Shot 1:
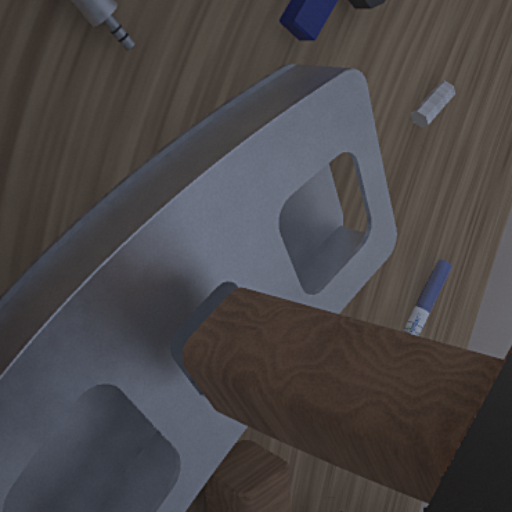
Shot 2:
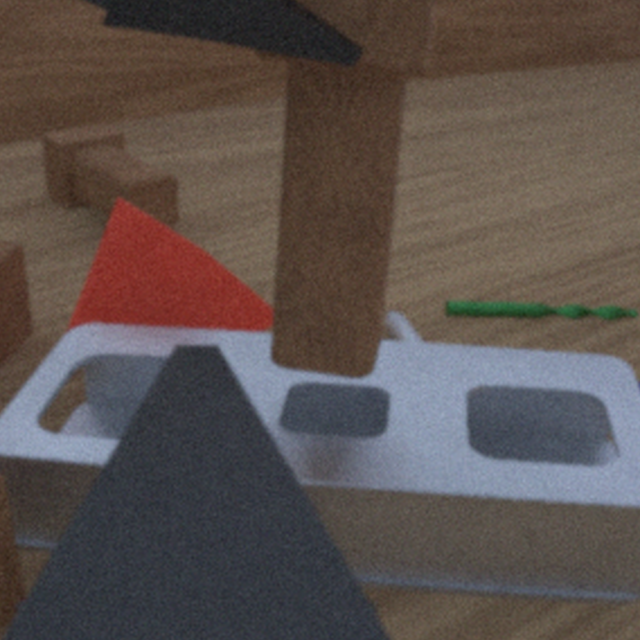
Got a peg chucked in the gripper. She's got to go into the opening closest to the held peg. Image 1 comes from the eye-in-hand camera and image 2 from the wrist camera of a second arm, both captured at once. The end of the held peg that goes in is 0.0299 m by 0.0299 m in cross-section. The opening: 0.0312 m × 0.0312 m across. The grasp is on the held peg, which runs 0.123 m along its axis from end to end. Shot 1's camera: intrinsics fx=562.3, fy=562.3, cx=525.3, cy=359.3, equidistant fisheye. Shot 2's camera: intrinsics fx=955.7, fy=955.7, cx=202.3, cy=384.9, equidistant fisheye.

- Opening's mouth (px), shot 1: [217, 340]
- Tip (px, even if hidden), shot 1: [228, 350]
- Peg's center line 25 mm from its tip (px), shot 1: [289, 373]
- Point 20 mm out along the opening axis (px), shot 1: [259, 362]
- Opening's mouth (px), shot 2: [336, 408]
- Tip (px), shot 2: [326, 354]
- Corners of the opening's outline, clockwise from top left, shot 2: [290, 380], [391, 387], [386, 440], [275, 431]
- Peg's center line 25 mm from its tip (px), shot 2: [333, 273]
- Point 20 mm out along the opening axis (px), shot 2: [337, 346]
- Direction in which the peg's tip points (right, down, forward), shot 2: [-0.03, 0.90, 0.43]
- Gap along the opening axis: 14 mm
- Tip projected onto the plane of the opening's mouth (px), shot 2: [325, 396]
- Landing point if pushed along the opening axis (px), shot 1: [201, 335]
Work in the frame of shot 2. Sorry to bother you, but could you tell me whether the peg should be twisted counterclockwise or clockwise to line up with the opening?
Counterclockwise
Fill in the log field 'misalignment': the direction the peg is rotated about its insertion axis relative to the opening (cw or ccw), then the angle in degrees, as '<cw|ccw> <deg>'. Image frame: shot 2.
cw 3
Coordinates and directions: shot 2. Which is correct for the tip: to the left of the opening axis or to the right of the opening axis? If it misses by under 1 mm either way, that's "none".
Left
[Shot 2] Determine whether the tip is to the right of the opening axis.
No
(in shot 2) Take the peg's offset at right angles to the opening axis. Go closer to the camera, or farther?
Closer.
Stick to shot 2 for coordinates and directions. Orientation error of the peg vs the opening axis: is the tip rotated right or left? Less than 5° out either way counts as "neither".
neither
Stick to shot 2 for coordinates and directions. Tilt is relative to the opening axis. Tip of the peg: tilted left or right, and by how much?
Left by 4°
